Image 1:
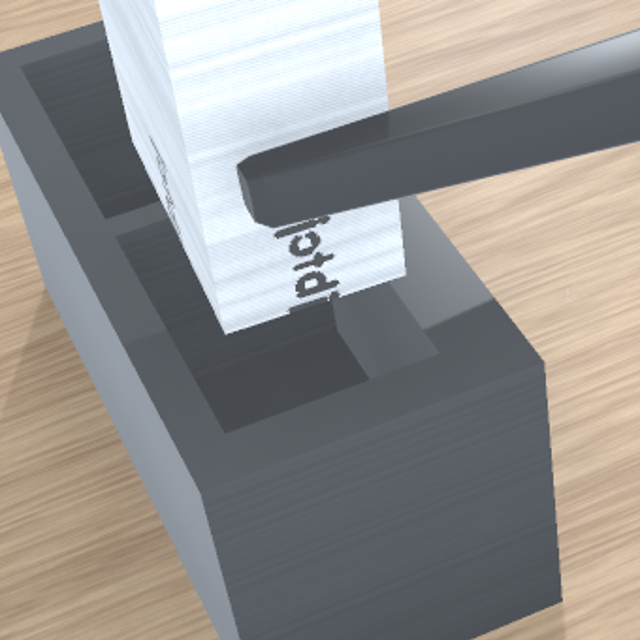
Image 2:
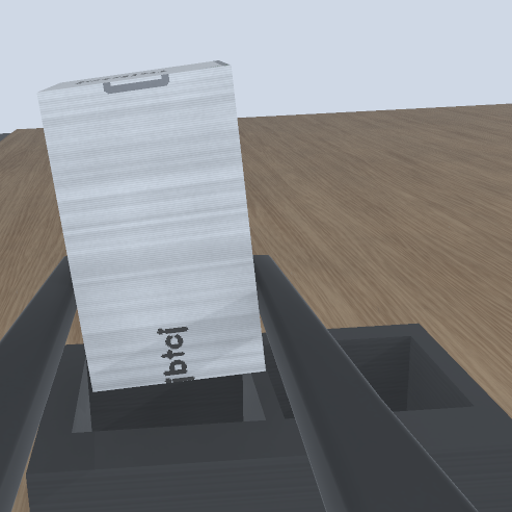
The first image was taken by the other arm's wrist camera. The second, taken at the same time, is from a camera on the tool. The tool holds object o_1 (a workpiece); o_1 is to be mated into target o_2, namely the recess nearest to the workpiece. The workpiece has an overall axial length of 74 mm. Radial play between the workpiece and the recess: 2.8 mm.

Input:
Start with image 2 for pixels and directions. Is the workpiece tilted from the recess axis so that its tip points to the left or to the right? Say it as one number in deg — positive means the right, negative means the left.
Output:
+6

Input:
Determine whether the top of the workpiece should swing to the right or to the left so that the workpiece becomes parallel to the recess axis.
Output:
right

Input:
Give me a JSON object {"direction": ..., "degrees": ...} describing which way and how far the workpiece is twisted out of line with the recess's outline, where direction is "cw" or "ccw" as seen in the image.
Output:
{"direction": "cw", "degrees": 2}

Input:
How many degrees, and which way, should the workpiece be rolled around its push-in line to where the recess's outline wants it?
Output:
2° counterclockwise.

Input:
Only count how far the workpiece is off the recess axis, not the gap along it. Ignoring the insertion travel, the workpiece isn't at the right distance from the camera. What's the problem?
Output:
It's too close to the camera.

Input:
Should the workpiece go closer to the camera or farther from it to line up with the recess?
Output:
Farther

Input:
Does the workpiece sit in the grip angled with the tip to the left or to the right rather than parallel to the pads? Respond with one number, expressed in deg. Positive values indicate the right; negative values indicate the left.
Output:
+8

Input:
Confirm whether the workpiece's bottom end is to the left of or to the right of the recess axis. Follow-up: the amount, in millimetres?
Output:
3.4 mm right

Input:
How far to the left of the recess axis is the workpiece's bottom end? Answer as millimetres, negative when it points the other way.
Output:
-3.4
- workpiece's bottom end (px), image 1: (263, 205)
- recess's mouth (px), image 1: (269, 292)
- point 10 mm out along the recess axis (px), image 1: (258, 235)
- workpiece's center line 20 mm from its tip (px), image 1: (243, 88)
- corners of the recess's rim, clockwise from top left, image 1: (114, 236), (308, 170), (440, 353), (225, 433)
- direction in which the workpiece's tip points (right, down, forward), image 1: [0.05, 0.63, 0.78]
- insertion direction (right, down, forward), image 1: [0.08, 0.69, 0.72]
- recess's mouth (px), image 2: (166, 384)
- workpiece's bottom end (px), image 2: (177, 350)
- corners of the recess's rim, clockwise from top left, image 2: (85, 355), (242, 346), (266, 420), (71, 432)
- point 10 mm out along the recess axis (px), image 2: (165, 352)
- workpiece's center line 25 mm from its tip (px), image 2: (164, 263)
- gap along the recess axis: 11.9 mm
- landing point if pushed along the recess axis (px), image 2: (179, 389)
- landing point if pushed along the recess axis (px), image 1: (277, 273)
